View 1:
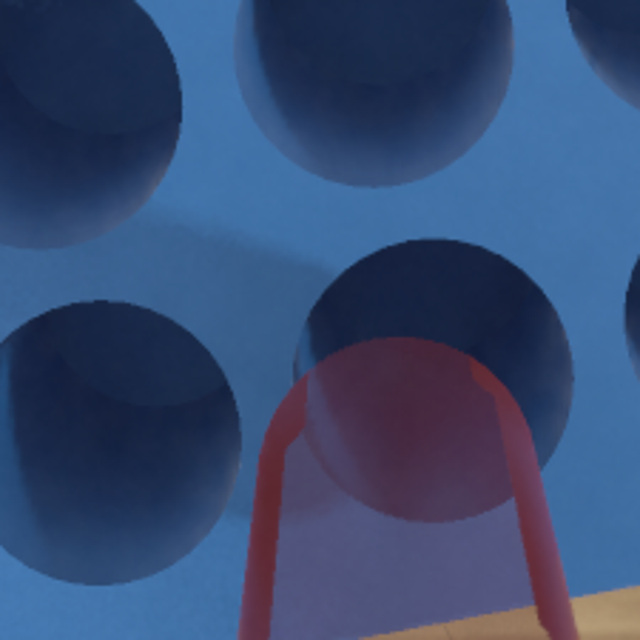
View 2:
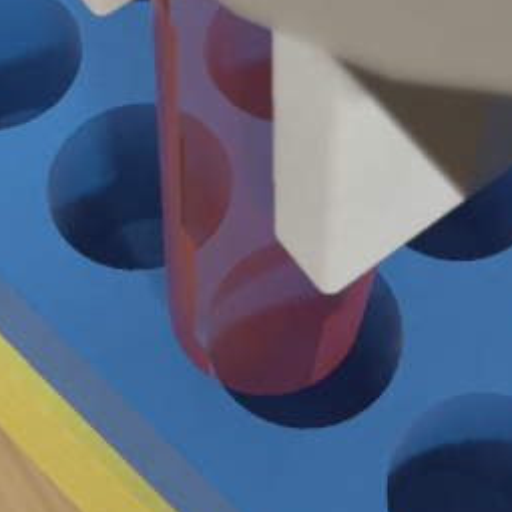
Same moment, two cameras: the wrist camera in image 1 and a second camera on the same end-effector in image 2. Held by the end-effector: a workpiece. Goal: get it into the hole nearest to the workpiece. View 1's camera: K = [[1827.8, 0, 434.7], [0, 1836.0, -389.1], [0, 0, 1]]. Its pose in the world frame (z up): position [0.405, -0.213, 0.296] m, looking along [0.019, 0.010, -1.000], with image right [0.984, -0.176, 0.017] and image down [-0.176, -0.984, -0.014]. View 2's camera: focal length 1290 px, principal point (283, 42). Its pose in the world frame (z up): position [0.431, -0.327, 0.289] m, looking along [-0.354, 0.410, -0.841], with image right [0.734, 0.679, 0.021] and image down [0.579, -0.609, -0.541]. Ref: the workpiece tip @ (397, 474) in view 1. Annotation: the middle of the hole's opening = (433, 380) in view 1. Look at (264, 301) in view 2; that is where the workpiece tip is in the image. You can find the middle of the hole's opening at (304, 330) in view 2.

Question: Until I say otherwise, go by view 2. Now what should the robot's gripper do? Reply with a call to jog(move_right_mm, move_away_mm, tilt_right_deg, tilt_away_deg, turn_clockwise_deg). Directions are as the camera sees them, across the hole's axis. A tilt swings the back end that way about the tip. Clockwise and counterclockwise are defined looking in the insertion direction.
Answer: jog(5.2, 0.2, -2, 0, 0)
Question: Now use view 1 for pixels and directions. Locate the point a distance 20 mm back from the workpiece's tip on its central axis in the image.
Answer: (403, 591)
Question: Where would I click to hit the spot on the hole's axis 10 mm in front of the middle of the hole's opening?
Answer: (435, 428)
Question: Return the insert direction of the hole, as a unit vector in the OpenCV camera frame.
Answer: [-0.02, 0.01, 1.00]
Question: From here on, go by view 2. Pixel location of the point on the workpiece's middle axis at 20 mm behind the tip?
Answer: (273, 235)
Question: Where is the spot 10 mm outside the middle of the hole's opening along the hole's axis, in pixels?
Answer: (307, 301)
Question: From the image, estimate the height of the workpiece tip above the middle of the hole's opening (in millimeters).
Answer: 9.5 mm
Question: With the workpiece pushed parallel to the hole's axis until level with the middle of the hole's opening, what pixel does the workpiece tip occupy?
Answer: (264, 329)
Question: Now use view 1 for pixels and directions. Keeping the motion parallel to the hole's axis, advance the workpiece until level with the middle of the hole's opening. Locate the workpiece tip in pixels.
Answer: (397, 426)
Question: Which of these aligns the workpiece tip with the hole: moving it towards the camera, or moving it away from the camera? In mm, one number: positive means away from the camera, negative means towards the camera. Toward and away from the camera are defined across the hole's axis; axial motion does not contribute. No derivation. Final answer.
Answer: -4.1
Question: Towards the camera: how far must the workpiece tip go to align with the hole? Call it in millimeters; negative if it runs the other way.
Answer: 4.1
